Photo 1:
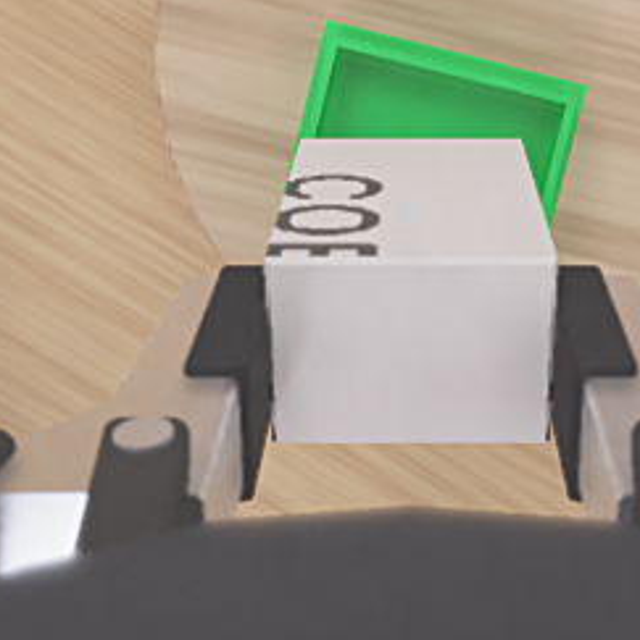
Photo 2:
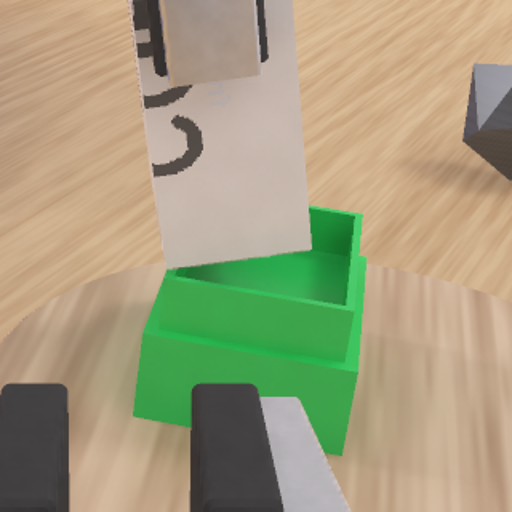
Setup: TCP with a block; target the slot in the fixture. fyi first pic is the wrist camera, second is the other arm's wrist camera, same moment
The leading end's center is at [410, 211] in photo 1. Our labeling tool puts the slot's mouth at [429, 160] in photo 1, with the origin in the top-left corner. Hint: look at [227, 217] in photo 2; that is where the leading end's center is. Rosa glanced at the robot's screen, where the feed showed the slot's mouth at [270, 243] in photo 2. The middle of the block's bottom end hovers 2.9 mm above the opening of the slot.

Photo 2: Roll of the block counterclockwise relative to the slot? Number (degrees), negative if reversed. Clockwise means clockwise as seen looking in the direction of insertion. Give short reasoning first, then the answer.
Across its leading end, its midline runs from [162, 226] to [292, 208]
Matched to the slot, that would run from [163, 218] to [292, 215]
So it's rolled about 14° counterclockwise
Answer: 14
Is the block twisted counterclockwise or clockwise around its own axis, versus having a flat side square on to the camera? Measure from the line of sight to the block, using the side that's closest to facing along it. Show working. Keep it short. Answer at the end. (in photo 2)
Across its leading end, its midline runs from [162, 226] to [292, 208]
Square to the camera, that would run from [162, 224] to [292, 210]
So it's rolled about 4° counterclockwise
Answer: counterclockwise
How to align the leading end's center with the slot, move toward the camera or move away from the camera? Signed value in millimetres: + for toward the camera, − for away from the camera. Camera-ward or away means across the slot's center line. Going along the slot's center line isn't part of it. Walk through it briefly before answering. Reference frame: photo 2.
Leading end at [227, 217], slot at [270, 243]
Gap along the axis ≈ 2.9 mm
Pushed straight in, it lands at [224, 233]
Its miss has a component of 3.2 px away from the camera
Scale that way ≈ 2.72 px/mm
Offset = 3.2 / 2.72 = 1.2 mm
Answer: 1.2
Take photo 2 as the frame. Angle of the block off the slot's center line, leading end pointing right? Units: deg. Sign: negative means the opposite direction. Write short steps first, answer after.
Leading end at [227, 217]
20 mm back along its center line: [214, 96]
If it were straight, that would be at [244, 93]
The difference has a component of 29.5 px left
At about 6.82 px/mm, that's 29.5 / 6.82 = 4.3 mm
Its back end leans asin(4.3 / 20) = 12° that way, so its leading end points right
Answer: 12
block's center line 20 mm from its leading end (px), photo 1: [410, 270]
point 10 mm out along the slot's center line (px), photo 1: [428, 167]
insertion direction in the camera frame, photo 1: [0.03, -0.05, 1.00]
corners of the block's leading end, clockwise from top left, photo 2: [155, 186], [278, 169], [307, 251], [169, 270]
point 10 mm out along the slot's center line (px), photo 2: [279, 183]
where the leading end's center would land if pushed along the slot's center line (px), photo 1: [411, 208]
